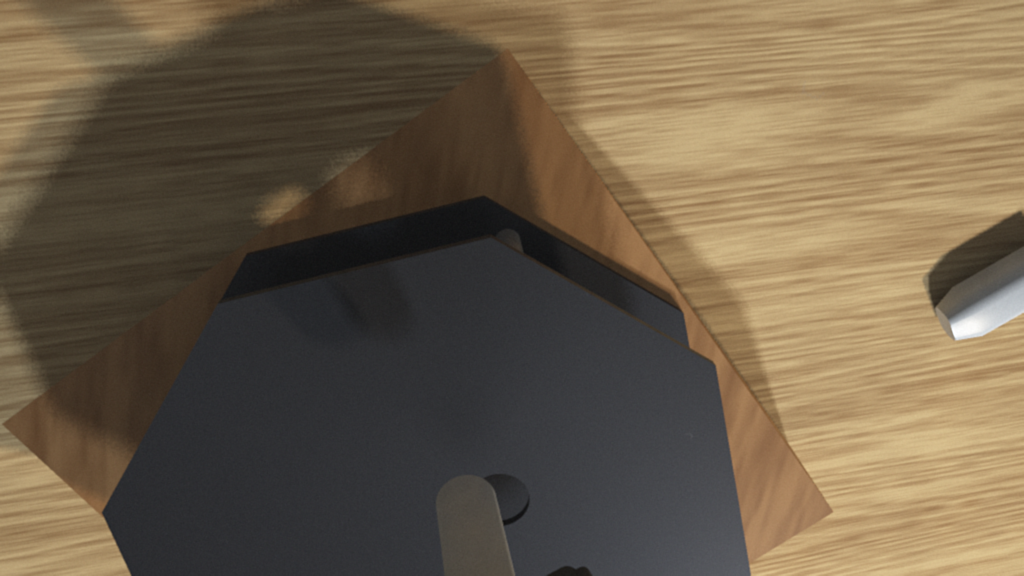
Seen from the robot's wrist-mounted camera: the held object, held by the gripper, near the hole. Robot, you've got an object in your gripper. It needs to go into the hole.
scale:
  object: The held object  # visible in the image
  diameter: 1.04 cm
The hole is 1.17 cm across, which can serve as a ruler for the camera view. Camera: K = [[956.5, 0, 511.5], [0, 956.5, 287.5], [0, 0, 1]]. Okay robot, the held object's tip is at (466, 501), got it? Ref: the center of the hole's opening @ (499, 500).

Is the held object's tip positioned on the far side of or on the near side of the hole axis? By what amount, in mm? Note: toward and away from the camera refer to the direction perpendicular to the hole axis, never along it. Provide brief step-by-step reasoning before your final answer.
Tip at (466, 501), hole at (499, 500)
Gap along the axis ≈ 13.7 mm
Pushed straight in, it lands at (464, 459)
Its miss has a component of 43.2 px to the near side
Scale that way ≈ 4.59 px/mm
Offset = 43.2 / 4.59 = 9.4 mm
Answer: near side, 9.4 mm
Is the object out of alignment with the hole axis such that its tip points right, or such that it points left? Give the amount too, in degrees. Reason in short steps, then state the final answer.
Tip at (466, 501)
10 mm back along its center line: (472, 534)
If it were straight, that would be at (467, 536)
The difference has a component of 4.6 px right
At about 6.17 px/mm, that's 4.6 / 6.17 = 0.7 mm
Its back end leans asin(0.7 / 10) = 4° that way, so its tip points left
Answer: left, 4 degrees
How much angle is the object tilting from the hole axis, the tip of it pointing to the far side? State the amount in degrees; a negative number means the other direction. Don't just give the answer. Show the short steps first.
Tip at (466, 501)
10 mm back along its center line: (472, 534)
If it were straight, that would be at (467, 536)
The difference has a component of 2.1 px to the near side
At about 5.17 px/mm, that's 2.1 / 5.17 = 0.4 mm
Its back end leans asin(0.4 / 10) = 2° that way, so its tip points to the far side
Answer: 2
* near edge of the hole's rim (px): (497, 473)
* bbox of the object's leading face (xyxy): [435, 475, 496, 528]
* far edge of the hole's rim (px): (500, 526)
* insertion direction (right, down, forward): [-0.07, -0.36, 0.93]
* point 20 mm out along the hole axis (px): (505, 567)
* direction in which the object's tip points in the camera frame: [-0.14, -0.32, 0.94]
